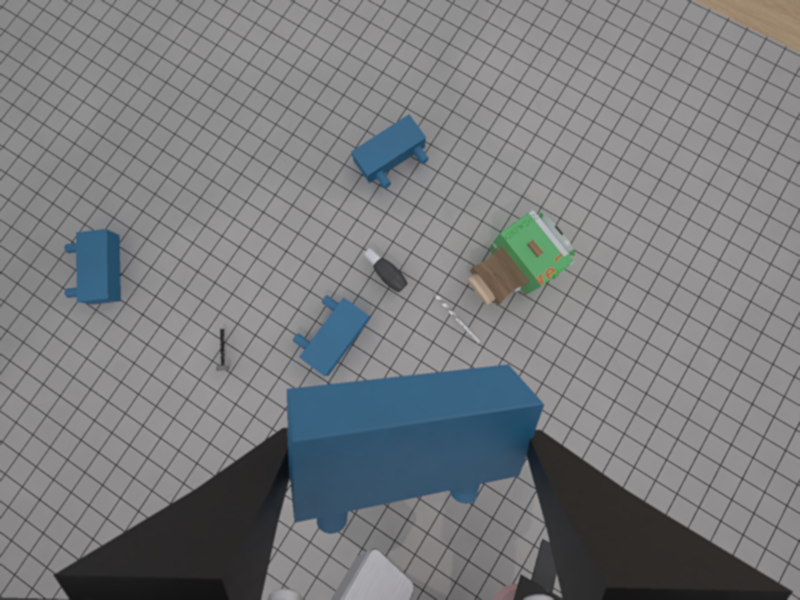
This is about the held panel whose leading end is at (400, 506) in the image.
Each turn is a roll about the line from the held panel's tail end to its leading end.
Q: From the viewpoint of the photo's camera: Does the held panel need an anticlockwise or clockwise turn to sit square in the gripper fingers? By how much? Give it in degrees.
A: 19° clockwise
